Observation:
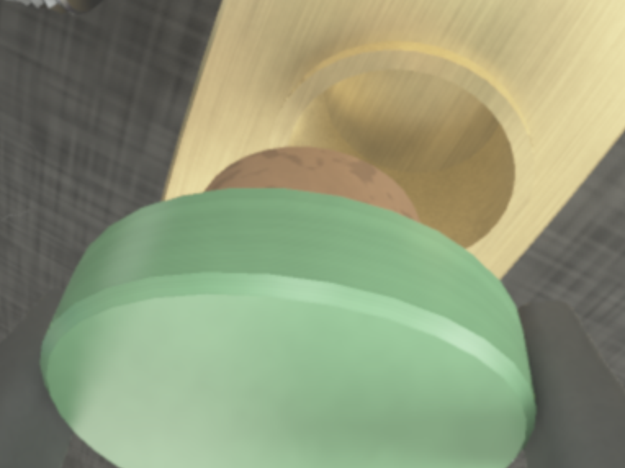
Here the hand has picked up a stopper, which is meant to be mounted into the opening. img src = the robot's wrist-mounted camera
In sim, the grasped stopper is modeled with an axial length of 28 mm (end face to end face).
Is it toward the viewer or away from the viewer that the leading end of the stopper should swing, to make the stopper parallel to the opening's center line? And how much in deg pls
Away, 3°
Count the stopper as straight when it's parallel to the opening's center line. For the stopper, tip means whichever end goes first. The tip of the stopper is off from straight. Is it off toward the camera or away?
toward
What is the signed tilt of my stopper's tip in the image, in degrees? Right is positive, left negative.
-8°
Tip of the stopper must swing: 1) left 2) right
2
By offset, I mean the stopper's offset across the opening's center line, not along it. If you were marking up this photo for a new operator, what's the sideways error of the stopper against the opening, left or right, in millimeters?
Left, 10 mm
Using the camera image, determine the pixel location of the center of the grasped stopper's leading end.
(307, 239)
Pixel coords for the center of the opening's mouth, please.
(399, 176)
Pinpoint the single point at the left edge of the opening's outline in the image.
(287, 146)
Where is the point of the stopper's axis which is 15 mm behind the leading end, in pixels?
(294, 336)
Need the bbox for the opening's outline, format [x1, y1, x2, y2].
[286, 70, 515, 262]
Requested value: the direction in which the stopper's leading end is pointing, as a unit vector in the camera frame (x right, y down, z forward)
[0.02, -0.65, 0.76]
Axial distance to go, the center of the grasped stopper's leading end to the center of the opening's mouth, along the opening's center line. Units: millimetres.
18 mm
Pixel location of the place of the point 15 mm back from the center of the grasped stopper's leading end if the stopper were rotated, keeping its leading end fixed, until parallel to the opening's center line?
(276, 328)
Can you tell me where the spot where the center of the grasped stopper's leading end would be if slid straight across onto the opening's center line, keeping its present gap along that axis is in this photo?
(384, 255)
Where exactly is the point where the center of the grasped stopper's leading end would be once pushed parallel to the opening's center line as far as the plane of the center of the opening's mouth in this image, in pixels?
(334, 163)
